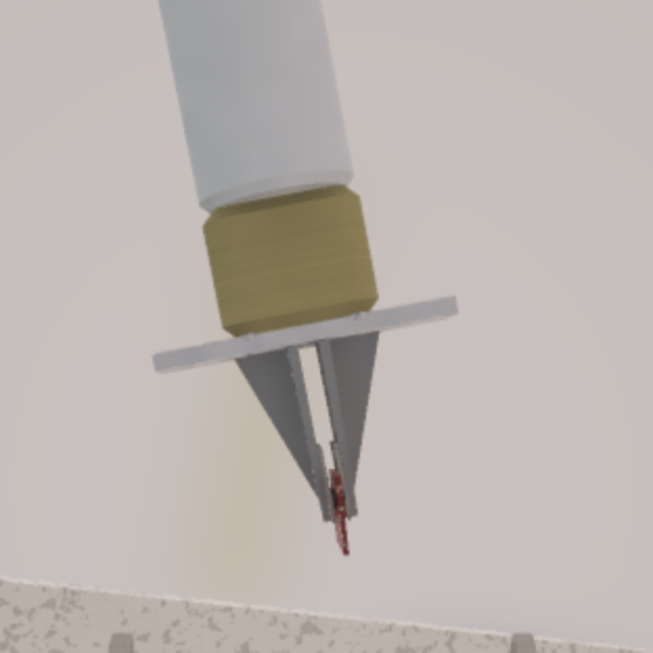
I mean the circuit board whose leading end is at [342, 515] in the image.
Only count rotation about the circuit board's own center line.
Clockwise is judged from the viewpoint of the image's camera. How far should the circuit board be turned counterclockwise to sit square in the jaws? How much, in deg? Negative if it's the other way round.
5
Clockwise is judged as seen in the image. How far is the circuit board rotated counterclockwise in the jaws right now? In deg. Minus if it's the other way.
-5
